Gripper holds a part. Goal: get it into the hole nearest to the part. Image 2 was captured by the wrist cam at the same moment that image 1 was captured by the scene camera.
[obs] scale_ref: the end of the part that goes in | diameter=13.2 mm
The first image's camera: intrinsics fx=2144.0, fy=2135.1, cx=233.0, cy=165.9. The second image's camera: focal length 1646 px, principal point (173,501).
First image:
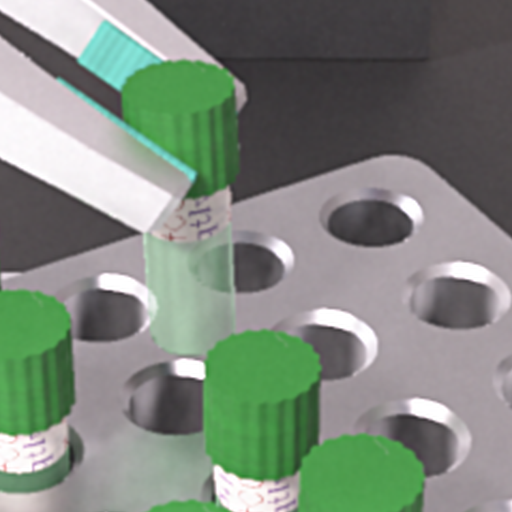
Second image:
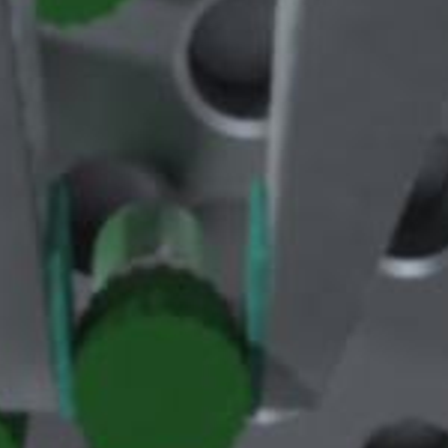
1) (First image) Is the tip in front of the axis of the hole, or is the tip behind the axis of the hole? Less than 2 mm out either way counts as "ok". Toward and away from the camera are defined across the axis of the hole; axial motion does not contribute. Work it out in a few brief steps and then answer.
The first image: tip at (193,334), hole at (177,397)
The second image: tip at (152,254), hole at (104,224)
Let g be the gap along the axis, d the offset away from the first image's camera, and s the offset to the right in the first image
s ≈ 2.7 mm
In the first image it looks 9.6 mm out along the axis: 0.77 g + 0.64 d = 9.6
In the second image it looks 5.8 mm across the axis (right is positive): 0.88 d + 0.47 s = 5.8
Solving: g = 8.2 mm, d = 5.1 mm
Answer: Behind

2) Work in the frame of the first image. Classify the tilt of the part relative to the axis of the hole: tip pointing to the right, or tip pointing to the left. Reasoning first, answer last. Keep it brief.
Tip at (193,334)
30 mm back along its center line: (183,168)
If it were straight, that would be at (190,173)
The difference has a component of 6.7 px to the left
At about 6.84 px/mm, that's 6.7 / 6.84 = 1.0 mm
Its rear end leans asin(1.0 / 30) = 2° that way, so its tip points to the right
Answer: Right

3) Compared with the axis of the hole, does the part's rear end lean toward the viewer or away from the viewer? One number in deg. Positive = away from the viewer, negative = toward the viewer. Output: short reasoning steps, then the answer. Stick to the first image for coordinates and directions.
If it were straight, the part would be seen about 52° from end-on
It's seen about 54° from end-on
Its rear end leans 54 - 52 = 2° away from the viewer, so its tip points toward the viewer
Answer: 2
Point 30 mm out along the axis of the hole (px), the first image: (173,239)
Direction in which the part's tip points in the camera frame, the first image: [0.04, 0.85, 0.52]
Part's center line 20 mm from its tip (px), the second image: (155,311)
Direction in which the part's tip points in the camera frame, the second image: [-0.03, -0.43, 0.90]
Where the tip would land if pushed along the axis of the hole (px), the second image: (153,230)
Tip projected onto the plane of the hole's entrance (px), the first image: (194,375)
